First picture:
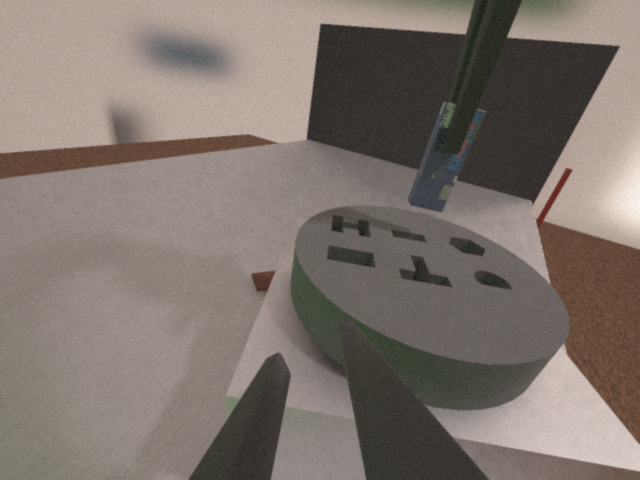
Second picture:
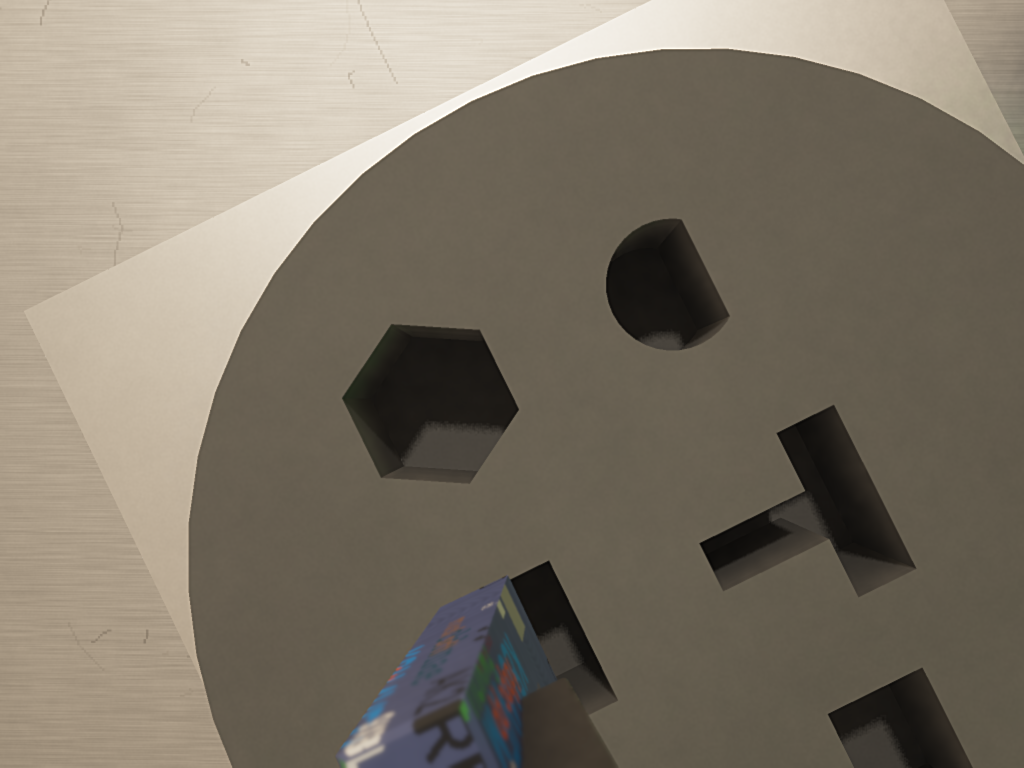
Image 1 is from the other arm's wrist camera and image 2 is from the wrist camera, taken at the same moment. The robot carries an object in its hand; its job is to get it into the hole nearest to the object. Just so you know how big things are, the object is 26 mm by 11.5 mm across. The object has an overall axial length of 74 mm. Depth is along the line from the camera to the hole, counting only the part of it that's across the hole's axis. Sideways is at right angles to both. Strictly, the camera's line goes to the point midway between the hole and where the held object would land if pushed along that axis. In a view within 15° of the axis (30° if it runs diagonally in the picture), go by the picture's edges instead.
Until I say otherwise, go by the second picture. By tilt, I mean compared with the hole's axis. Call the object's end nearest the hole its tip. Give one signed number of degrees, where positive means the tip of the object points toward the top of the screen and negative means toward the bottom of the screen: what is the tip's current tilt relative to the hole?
-2
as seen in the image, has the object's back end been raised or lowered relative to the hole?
it's been raised.
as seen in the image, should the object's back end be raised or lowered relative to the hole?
it should be lowered.
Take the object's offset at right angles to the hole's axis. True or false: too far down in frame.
False
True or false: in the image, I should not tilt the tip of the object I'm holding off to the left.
False
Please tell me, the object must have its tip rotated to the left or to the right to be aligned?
To the left.
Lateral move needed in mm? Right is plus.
7 mm
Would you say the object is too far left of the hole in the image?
Yes
